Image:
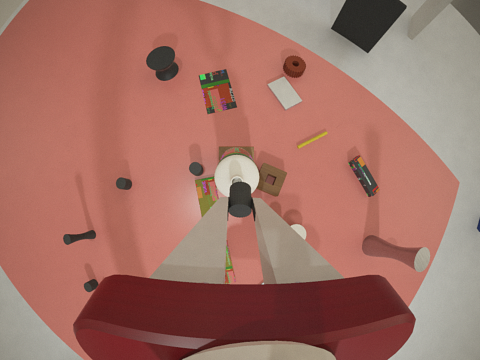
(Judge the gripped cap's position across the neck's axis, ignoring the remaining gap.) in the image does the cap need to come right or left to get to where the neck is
left

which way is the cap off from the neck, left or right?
right

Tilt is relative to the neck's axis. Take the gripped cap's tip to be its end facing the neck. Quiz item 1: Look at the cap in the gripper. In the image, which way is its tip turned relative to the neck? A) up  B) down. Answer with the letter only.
A

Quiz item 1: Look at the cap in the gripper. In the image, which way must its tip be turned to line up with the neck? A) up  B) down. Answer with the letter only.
B
